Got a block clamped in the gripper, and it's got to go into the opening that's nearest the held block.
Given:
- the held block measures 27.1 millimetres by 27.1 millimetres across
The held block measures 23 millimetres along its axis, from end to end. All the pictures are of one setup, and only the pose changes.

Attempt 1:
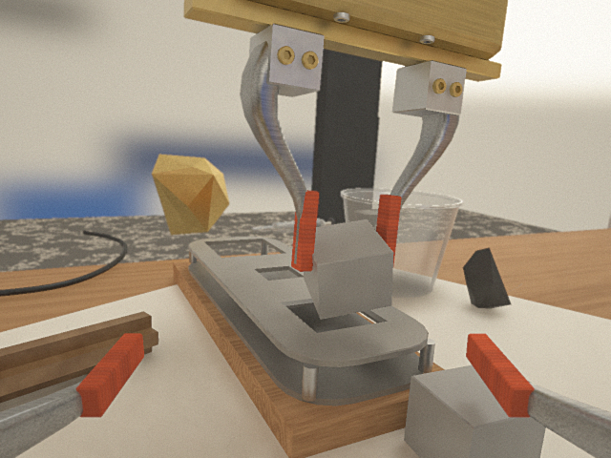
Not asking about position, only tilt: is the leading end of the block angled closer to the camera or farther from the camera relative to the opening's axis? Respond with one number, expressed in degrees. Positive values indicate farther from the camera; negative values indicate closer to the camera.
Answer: 16.3

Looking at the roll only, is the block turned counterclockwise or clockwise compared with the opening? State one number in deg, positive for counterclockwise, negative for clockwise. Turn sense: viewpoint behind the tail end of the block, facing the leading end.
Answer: -13.9

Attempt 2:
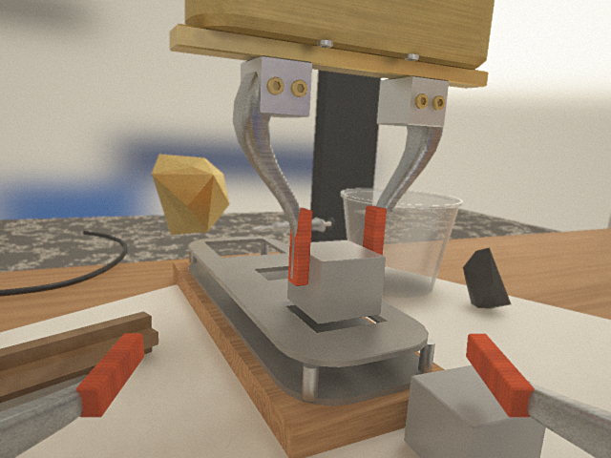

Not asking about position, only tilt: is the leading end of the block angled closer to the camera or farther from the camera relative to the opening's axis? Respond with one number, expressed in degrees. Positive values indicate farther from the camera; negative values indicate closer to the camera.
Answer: 0.0

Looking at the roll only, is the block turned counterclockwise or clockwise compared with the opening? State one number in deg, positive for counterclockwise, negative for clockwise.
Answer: 0.0

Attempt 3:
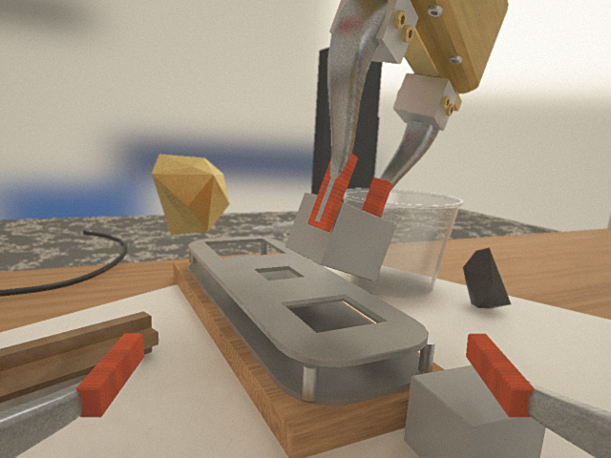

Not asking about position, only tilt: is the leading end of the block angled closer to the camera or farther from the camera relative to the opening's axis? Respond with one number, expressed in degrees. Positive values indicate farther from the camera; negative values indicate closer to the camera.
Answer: -11.5

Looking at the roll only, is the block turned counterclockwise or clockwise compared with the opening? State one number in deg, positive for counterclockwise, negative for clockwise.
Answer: 3.1

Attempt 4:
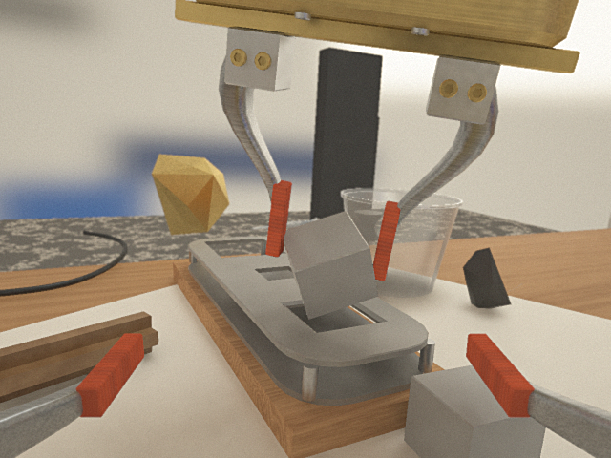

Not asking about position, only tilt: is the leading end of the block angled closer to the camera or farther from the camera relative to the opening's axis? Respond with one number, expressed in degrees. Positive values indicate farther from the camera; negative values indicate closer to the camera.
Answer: 23.5

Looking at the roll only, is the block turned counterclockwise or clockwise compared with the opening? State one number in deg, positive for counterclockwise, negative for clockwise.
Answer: -15.0

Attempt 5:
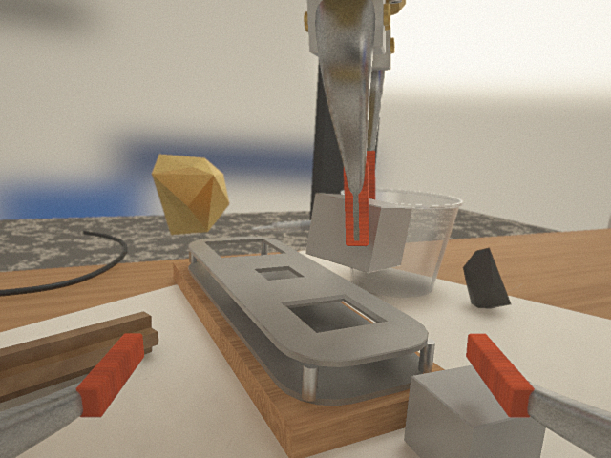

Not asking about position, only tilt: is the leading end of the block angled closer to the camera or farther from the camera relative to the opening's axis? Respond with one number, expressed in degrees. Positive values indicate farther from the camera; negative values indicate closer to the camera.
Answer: -3.6

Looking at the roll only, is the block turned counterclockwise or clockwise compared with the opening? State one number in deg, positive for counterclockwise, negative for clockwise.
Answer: 27.4

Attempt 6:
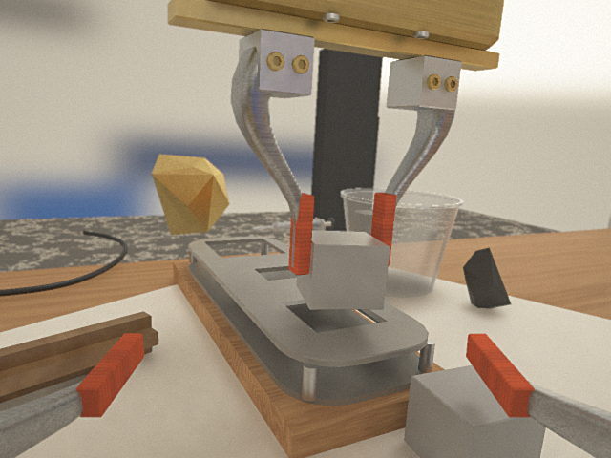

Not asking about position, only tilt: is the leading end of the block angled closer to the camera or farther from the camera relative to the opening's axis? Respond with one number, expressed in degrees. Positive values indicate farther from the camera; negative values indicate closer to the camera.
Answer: -1.8

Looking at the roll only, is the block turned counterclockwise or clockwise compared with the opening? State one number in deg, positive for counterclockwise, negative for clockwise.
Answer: -15.6
